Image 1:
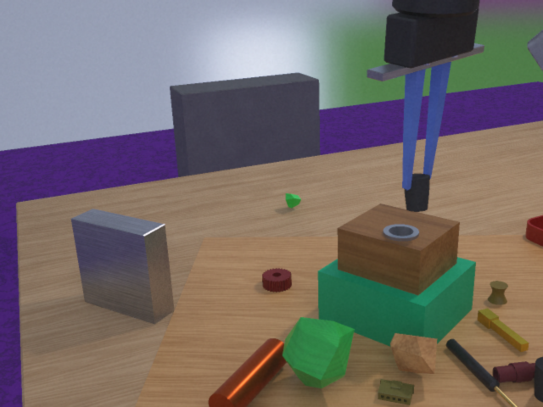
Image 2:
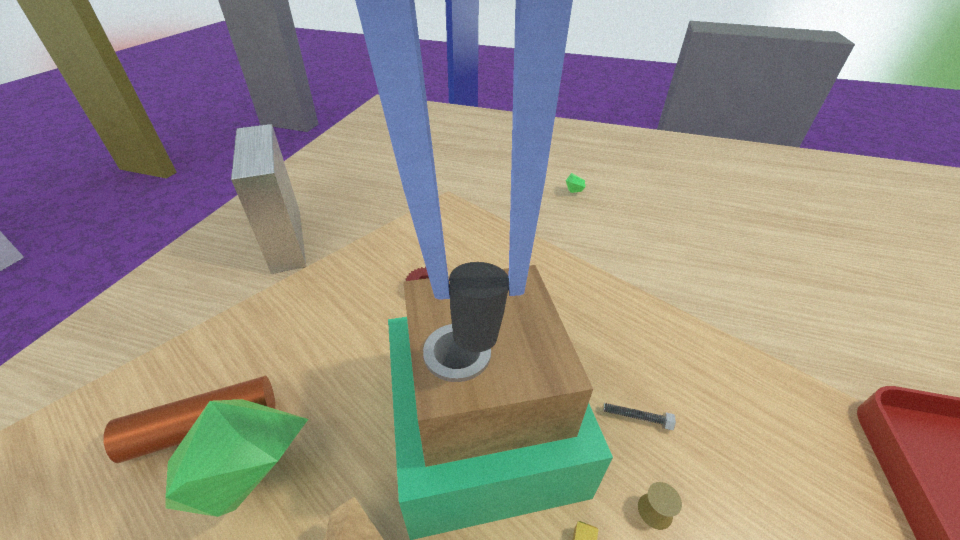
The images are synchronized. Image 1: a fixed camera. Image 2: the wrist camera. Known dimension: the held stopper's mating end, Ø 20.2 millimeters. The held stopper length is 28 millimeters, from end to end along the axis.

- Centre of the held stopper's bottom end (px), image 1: x=417, y=209
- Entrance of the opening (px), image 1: x=401, y=231
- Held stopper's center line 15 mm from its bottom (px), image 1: x=416, y=191
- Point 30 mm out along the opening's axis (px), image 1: x=402, y=198
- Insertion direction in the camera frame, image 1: [0.04, 0.93, 0.36]
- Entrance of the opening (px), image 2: x=457, y=349
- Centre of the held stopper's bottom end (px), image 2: x=475, y=335
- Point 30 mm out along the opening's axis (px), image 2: x=455, y=301
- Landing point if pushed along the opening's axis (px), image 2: x=474, y=367
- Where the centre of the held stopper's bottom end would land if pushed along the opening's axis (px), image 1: x=415, y=231
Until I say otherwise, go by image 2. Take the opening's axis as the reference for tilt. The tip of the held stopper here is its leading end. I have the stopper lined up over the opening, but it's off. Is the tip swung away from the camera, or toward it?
Toward the camera.
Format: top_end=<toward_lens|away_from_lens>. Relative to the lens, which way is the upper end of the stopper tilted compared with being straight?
top_end=away_from_lens
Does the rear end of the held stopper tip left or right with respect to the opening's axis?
Right
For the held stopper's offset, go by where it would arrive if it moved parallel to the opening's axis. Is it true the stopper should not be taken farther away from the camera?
No
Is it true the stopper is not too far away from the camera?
Yes
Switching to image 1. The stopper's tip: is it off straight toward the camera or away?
Toward, by 6°.
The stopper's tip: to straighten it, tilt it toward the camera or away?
Away, by 6°.
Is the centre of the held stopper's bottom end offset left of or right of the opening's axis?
Right
